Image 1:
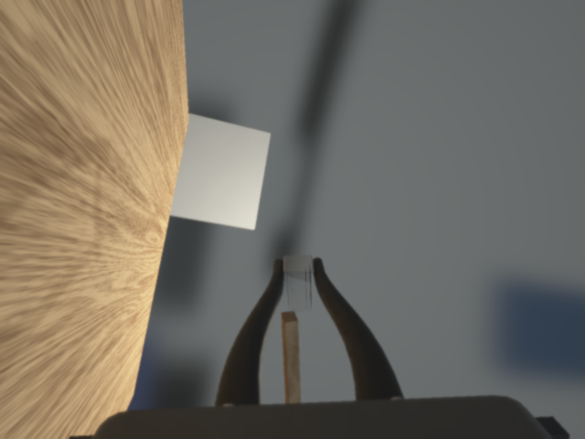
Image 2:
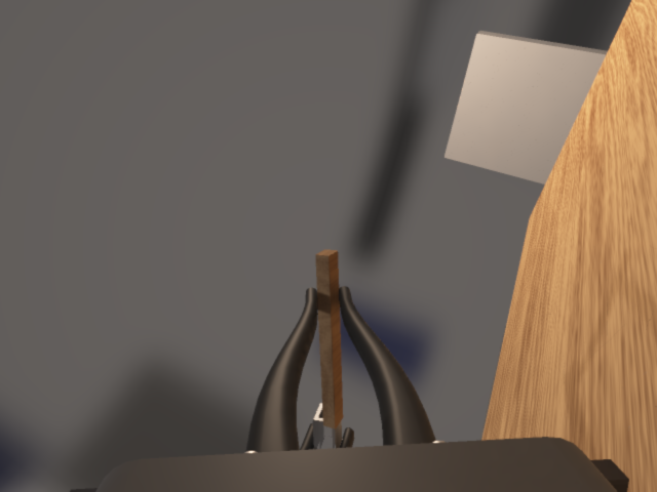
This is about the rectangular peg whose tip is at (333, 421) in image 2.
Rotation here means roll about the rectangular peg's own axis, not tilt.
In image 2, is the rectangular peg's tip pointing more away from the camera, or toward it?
Away

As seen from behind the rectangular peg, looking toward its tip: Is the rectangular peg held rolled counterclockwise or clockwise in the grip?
Clockwise

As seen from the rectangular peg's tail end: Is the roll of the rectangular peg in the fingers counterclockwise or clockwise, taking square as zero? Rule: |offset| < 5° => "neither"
Clockwise

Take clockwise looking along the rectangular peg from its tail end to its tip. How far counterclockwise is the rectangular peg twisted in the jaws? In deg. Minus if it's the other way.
-28
